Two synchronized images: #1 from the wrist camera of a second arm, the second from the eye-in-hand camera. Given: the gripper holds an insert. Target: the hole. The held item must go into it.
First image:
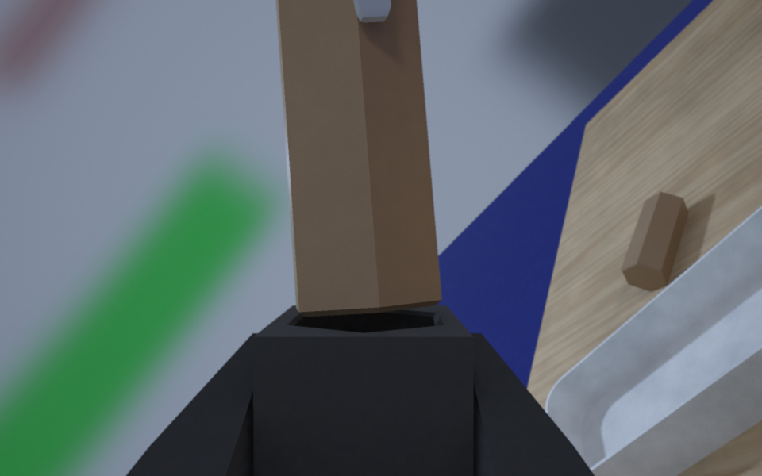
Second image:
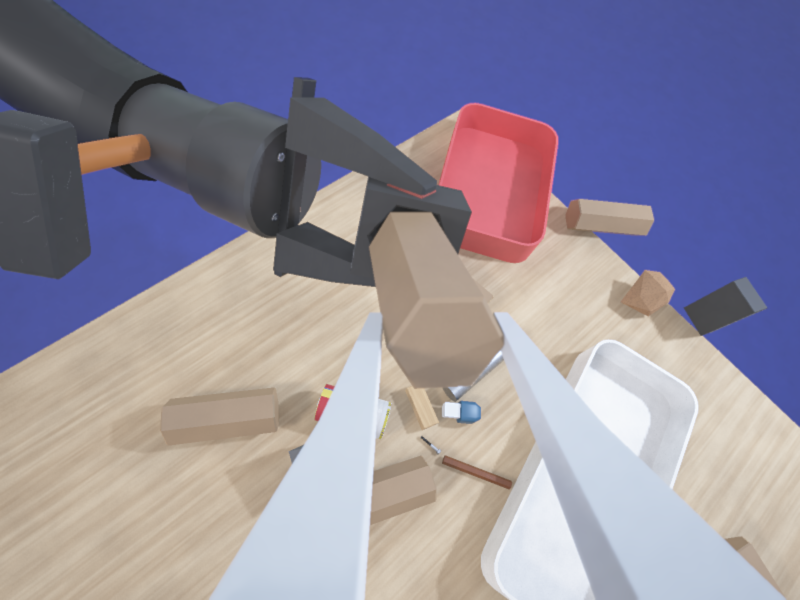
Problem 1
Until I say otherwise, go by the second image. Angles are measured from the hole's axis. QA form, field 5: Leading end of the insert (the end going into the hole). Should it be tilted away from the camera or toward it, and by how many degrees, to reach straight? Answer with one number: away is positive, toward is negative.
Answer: -3°

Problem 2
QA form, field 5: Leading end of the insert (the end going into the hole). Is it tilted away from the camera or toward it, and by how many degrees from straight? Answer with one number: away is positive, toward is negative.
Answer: 3°

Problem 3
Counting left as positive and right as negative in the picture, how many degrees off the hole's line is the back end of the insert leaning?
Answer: -6°

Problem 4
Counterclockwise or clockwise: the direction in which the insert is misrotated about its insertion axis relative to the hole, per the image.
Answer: counterclockwise

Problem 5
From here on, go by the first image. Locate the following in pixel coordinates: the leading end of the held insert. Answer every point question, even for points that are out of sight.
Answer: (366, 309)

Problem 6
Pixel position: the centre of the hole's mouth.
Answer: (367, 318)

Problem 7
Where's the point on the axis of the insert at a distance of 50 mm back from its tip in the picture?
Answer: (351, 111)

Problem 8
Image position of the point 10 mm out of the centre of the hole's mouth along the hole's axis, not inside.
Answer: (366, 277)

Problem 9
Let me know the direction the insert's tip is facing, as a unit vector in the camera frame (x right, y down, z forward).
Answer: [0.08, 0.99, -0.07]

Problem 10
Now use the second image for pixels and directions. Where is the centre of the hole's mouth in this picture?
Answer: (408, 244)

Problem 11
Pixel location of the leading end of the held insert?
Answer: (408, 245)

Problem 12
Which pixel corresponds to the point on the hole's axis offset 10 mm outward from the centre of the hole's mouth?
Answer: (409, 252)

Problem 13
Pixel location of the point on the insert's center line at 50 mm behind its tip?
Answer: (426, 291)

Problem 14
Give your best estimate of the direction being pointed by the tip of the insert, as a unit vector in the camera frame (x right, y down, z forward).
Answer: [-0.12, -0.46, 0.88]

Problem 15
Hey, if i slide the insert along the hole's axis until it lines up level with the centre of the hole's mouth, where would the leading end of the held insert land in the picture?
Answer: (408, 243)

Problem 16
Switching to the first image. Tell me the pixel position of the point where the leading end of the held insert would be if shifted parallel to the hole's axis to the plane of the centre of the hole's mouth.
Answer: (366, 318)
